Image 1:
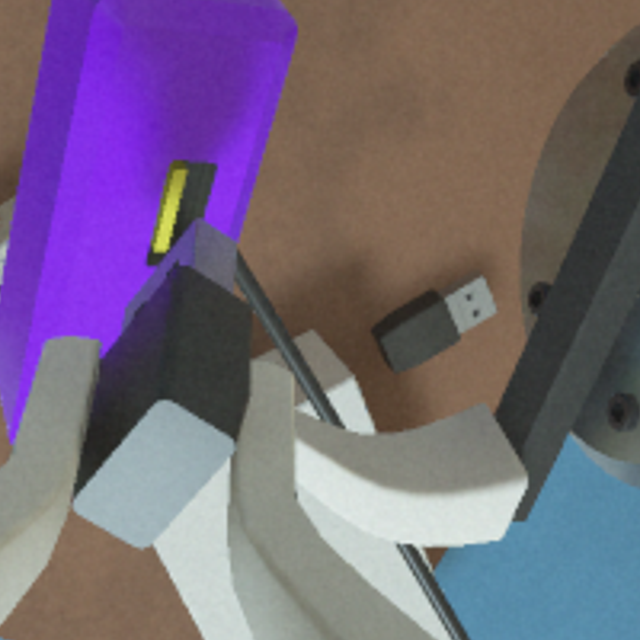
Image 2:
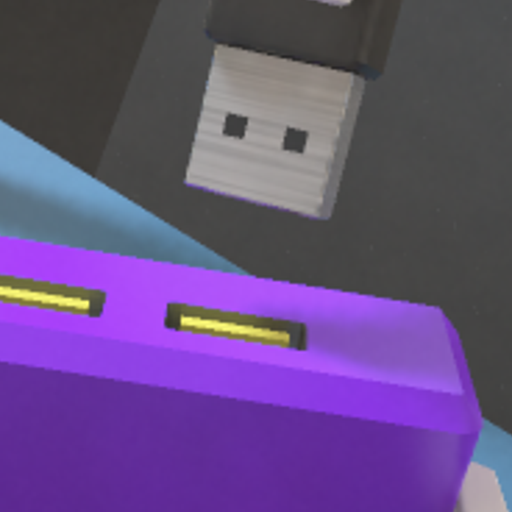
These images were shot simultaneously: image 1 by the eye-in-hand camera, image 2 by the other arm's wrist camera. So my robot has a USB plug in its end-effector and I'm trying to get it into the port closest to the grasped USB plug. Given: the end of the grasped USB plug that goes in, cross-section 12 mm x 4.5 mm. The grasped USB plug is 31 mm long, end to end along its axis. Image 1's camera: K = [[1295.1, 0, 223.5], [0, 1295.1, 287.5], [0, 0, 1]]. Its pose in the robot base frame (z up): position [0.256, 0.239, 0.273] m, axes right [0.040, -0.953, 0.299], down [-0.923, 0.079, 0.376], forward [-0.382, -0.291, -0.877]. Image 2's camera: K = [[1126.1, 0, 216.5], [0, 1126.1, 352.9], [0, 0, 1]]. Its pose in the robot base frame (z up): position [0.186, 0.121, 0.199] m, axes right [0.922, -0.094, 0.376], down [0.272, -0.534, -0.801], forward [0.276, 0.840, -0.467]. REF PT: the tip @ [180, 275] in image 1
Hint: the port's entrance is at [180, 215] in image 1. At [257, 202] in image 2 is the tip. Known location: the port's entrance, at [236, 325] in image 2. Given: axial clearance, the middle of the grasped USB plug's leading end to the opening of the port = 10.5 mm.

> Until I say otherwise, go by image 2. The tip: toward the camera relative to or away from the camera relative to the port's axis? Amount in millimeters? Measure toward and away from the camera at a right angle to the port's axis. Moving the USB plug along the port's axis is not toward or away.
away, 2.8 mm

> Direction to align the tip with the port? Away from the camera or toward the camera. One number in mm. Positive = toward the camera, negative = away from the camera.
+2.8

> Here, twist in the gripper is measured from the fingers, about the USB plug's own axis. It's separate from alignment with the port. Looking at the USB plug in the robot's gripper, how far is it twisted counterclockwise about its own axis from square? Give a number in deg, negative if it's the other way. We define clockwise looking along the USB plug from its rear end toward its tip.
-28

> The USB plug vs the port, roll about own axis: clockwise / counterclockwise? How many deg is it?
clockwise, 23°

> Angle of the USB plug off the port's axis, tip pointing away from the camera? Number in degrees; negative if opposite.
-19

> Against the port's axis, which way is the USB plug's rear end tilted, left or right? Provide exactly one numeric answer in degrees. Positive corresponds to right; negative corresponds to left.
+3

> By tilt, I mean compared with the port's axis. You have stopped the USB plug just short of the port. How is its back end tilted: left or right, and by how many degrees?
Right, 3°
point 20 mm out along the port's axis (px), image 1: [237, 337]
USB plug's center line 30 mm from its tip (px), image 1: [154, 467]
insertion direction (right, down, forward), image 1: [-0.27, -0.57, 0.77]
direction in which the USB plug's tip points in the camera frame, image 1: [0.03, -0.47, 0.88]
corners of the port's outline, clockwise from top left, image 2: [167, 300], [306, 323], [308, 351], [163, 328]
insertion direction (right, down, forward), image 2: [-0.16, 0.85, 0.51]
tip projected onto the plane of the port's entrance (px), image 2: [236, 310]
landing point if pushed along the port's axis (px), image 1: [154, 215]
